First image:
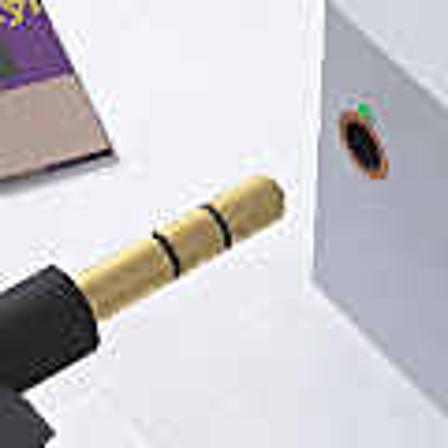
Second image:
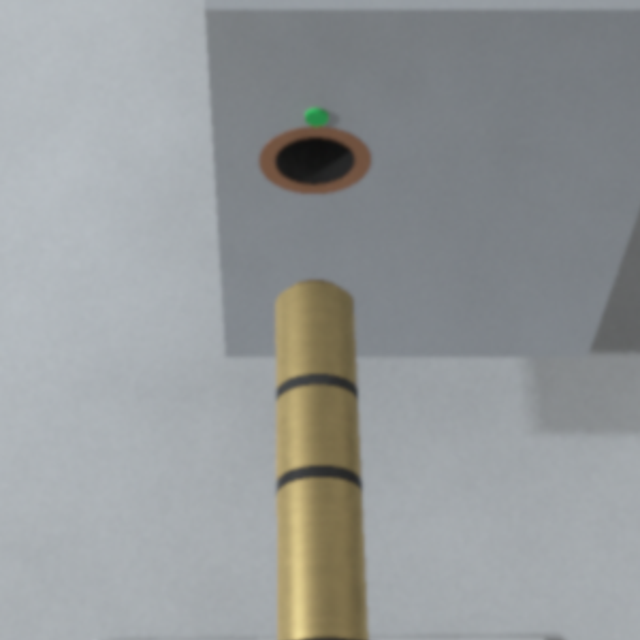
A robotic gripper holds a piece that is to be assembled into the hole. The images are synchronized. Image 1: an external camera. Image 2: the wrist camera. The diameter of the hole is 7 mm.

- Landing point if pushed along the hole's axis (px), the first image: (361, 144)
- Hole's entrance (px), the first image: (363, 145)
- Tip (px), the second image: (314, 293)
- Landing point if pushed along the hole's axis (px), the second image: (312, 161)
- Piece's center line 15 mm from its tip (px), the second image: (318, 464)
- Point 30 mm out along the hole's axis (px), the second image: (321, 483)
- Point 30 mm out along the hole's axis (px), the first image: (166, 256)
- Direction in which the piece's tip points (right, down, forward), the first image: [0.74, -0.40, 0.54]
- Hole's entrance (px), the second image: (315, 161)
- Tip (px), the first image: (275, 193)
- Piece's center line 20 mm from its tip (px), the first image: (141, 269)
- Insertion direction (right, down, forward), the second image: [0.00, -0.81, 0.59]
